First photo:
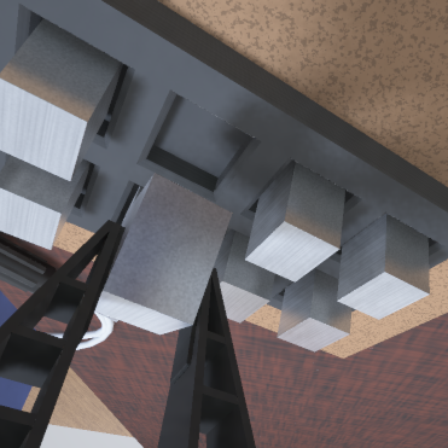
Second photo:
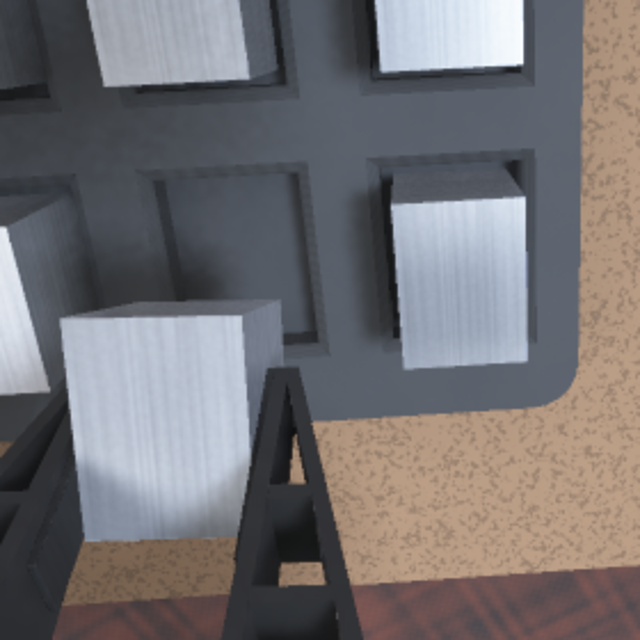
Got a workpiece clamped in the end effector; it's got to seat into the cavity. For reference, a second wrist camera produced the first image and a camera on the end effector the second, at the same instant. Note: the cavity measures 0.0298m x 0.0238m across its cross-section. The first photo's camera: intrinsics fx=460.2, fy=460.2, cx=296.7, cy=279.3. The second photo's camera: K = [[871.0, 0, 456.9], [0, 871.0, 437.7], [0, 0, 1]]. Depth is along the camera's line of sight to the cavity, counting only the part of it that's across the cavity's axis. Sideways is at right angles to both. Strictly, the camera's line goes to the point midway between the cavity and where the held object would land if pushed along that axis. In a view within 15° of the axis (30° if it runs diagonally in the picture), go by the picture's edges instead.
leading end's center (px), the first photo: (178, 210)
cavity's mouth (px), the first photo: (195, 153)
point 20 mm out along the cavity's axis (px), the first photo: (178, 202)
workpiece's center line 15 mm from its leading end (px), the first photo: (156, 263)
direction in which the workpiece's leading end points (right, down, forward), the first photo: [0.25, -0.90, 0.35]
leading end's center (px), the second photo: (217, 389)
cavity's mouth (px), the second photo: (237, 268)
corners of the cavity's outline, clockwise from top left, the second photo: (149, 182), (296, 174), (317, 346), (183, 355)
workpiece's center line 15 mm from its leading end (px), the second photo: (191, 408)
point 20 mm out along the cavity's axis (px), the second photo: (214, 302)
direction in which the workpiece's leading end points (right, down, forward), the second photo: [-0.05, -0.22, 0.98]
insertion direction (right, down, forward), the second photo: [-0.05, -0.43, 0.90]
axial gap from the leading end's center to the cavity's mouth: 30 mm
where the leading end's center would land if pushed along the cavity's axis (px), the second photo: (250, 324)
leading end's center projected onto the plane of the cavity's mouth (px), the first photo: (206, 130)
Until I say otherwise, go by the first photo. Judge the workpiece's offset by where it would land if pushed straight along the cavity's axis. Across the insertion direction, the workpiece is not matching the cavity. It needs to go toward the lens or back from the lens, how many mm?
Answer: Back from the lens, 10 mm.
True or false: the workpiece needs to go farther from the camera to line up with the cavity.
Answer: True
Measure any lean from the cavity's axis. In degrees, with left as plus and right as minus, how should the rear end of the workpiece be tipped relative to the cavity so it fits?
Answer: -2°
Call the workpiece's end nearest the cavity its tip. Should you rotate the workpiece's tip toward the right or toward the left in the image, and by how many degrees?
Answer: Toward the left, 2°
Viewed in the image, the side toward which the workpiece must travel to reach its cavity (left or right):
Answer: Left
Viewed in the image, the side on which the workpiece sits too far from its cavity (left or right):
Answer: Right
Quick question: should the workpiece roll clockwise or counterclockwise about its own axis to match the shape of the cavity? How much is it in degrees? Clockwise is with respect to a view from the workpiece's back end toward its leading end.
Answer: counterclockwise, 3 degrees
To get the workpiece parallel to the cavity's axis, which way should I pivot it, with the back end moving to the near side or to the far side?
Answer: near side
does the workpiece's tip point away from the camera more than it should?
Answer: no
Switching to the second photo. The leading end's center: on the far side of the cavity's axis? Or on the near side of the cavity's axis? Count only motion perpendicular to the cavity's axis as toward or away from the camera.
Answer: far side
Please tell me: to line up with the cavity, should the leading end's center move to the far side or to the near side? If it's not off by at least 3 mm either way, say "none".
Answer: near side
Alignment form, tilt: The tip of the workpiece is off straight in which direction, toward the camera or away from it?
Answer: The tip is off straight by 11° away from the camera.
